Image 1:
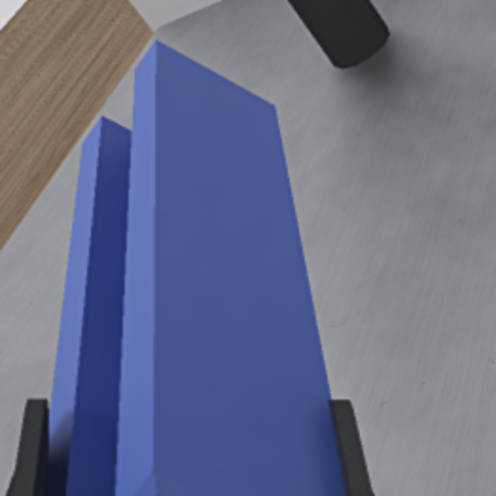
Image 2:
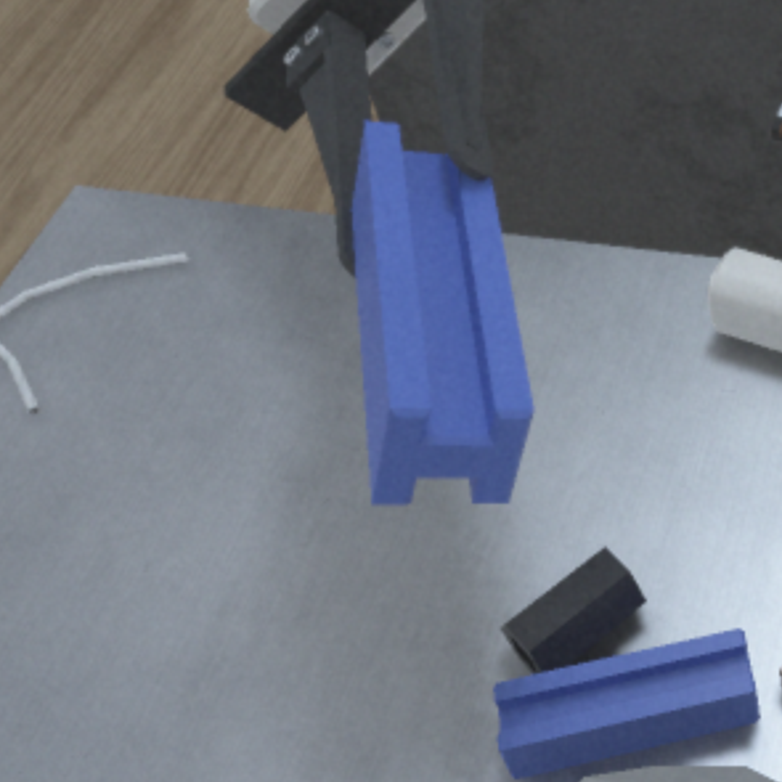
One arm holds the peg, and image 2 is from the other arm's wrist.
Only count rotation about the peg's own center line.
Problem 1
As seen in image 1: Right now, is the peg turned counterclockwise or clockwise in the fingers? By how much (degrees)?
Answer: 31.3° clockwise
